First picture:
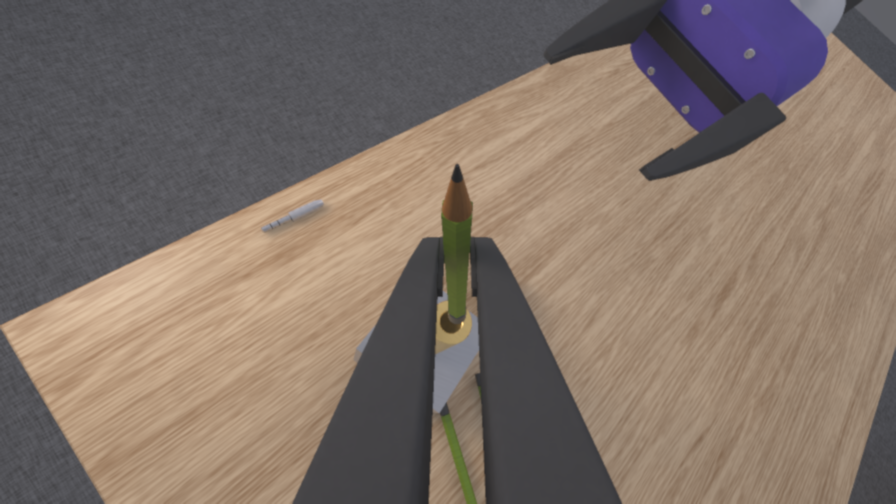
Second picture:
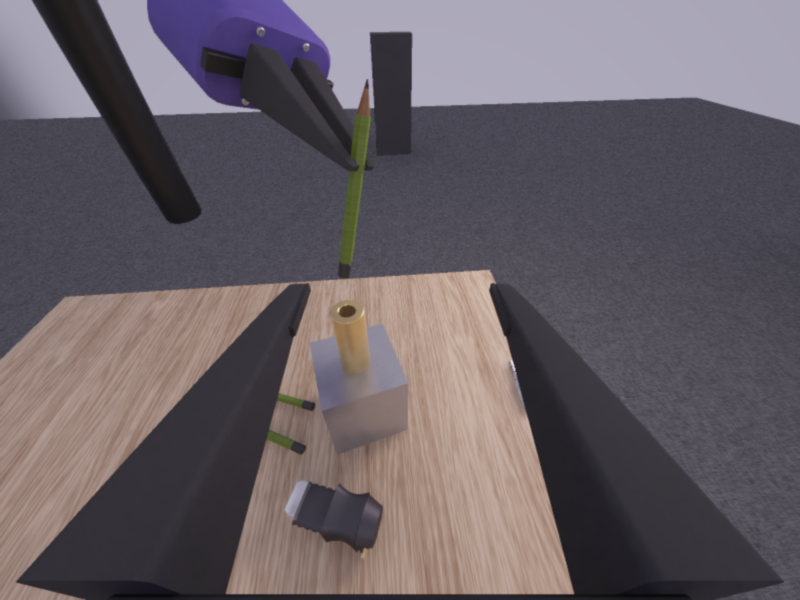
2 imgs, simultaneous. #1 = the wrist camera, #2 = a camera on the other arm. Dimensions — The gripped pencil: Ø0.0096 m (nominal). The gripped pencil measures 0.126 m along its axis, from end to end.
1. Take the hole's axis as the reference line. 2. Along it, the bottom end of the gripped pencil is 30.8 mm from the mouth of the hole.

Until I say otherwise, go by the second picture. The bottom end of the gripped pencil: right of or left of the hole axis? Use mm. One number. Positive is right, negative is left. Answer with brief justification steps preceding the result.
Leading end at (343, 276), hole at (347, 310)
Gap along the axis ≈ 30.8 mm
Pushed straight in, it lands at (348, 305)
Its miss has a component of 2.4 px right
Scale that way ≈ 1.24 px/mm
Offset = 2.4 / 1.24 = 1.9 mm
=> 1.9
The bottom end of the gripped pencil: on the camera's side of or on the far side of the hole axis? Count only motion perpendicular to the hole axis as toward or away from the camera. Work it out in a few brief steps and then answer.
The second picture: leading end at (343, 276), hole at (347, 310)
The first picture: leading end at (457, 315), hole at (451, 321)
Let g be the gap along the axis, d the offset away from the second picture's camera, and s the offset to the right in the second picture
s ≈ 1.9 mm
In the second picture it looks 25.9 mm out along the axis: 0.72 g + 0.69 d = 25.9
In the first picture it looks 4.5 mm out along the axis: 0.32 g - 0.93 d - 0.2 s = 4.5
Solving: g = 30.8 mm, d = 5.4 mm
=> Far side
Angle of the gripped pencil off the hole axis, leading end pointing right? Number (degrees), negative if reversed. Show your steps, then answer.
Leading end at (343, 276)
50 mm back along its center line: (351, 212)
If it were straight, that would be at (333, 216)
The difference has a component of 18.5 px right
At about 1.52 px/mm, that's 18.5 / 1.52 = 12.2 mm
Its tail end leans asin(12.2 / 50) = 14° that way, so its leading end points left
=> -14
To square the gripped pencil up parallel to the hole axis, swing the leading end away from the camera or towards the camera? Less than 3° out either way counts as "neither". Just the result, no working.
Away
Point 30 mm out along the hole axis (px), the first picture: (465, 311)
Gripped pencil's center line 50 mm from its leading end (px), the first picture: (457, 283)
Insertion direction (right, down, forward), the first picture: [-0.28, 0.36, 0.89]
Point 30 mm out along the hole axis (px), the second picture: (342, 282)
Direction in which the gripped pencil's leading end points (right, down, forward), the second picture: [-0.19, 0.85, 0.50]
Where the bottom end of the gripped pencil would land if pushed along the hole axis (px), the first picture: (443, 325)
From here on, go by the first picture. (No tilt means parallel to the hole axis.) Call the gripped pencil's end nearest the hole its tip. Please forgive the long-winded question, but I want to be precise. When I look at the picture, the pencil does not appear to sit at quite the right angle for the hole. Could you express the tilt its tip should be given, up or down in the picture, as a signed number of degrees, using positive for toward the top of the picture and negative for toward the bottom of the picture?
+3°
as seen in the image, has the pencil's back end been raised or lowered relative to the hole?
it's been raised.
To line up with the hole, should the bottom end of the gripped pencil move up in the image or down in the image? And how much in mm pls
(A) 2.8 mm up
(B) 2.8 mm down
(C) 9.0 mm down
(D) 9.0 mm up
A
